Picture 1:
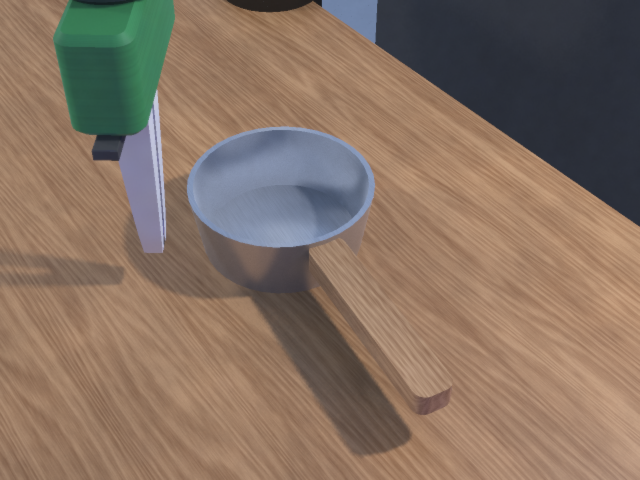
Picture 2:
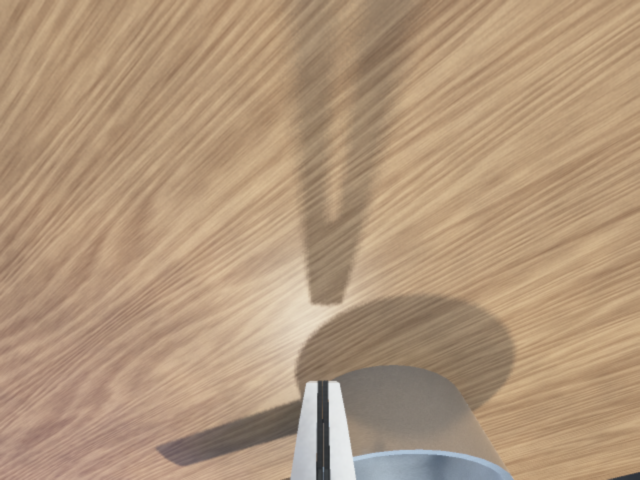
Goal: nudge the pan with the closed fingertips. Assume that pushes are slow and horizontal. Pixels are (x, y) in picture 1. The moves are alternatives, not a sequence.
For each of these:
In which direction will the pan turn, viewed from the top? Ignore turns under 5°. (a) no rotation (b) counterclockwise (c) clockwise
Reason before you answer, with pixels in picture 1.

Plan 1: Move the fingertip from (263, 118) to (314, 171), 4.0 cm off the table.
Center of mass: (289, 226)
Looking along the push, its line passes 2.6 cm left of the center of mass.
Pushing on the left turns it clockwise.
Answer: c

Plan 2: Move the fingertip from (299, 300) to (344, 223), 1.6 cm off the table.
Center of mass: (289, 226)
Looking along the push, its line passes 2.9 cm right of the center of mass.
Pushing on the right turns it counterclockwise.
Answer: b

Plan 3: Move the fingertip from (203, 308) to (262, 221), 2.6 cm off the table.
Center of mass: (289, 226)
Looking along the push, its line passes 1.3 cm left of the center of mass.
Pushing on the left turns it clockwise.
Answer: c

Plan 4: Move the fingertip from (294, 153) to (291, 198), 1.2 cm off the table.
Center of mass: (289, 226)
The line of the push goes through the center of mass.
That leaves almost no lever to turn it.
Answer: a

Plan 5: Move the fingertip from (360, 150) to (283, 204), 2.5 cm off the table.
Center of mass: (289, 226)
Looking along the push, its line passes 1.0 cm right of the center of mass.
Pushing on the right turns it counterclockwise.
Answer: b

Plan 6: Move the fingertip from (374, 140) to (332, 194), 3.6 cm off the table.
Center of mass: (289, 226)
Looking along the push, its line passes 1.9 cm left of the center of mass.
Pushing on the left turns it clockwise.
Answer: c
